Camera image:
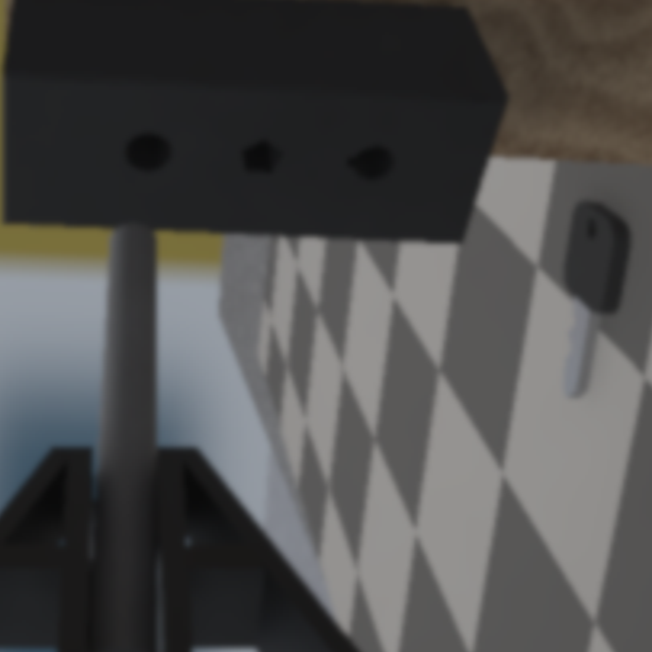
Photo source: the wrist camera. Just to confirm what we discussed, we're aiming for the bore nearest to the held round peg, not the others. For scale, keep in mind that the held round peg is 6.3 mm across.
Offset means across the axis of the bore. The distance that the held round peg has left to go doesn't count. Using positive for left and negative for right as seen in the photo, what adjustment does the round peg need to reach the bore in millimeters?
-2 mm

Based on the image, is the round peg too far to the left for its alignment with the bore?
Yes

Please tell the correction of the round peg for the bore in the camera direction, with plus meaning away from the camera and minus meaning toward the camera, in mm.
-3 mm
